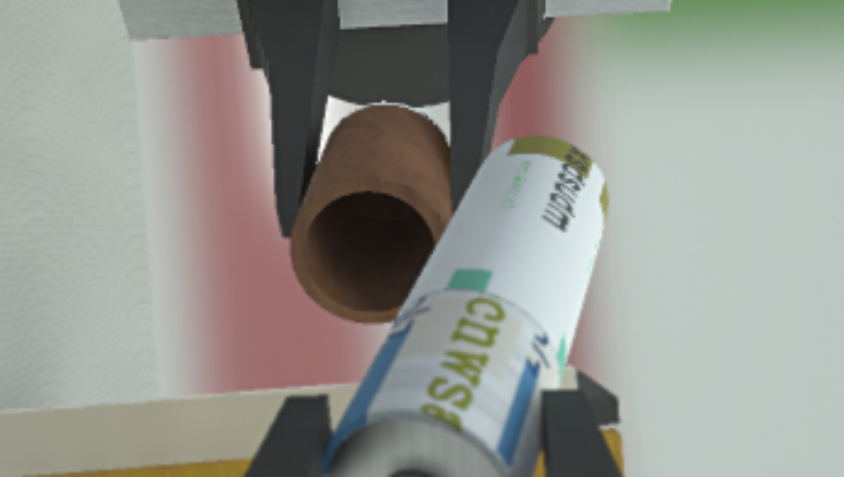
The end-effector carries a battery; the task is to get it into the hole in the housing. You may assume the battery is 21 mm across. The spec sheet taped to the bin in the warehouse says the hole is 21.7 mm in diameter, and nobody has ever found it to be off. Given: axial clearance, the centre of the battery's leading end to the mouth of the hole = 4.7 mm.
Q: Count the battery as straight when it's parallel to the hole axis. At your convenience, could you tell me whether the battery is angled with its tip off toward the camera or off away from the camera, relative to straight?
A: Toward

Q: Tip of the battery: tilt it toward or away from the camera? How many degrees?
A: Away, 6°

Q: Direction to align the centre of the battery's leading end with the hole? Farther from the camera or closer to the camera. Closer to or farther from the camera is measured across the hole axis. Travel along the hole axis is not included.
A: Farther

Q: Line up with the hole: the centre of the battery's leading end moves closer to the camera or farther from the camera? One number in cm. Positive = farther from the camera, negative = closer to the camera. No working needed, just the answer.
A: 1.23

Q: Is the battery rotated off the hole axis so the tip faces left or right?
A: Right
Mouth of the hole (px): (370, 253)
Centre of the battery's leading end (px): (541, 197)
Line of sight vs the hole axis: 24°
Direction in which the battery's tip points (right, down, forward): [0.27, -0.46, 0.85]
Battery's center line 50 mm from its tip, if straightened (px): (570, 354)
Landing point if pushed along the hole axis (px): (539, 186)
